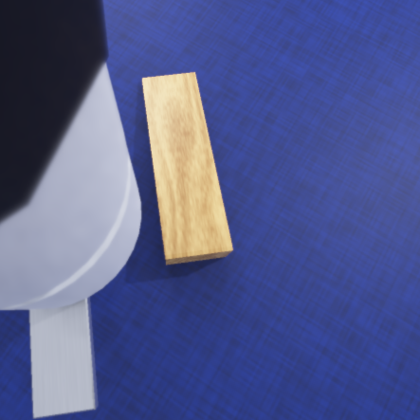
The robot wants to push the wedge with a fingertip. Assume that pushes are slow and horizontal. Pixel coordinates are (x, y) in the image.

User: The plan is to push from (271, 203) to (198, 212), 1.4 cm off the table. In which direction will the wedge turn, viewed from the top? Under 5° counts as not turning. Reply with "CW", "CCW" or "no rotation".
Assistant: CW
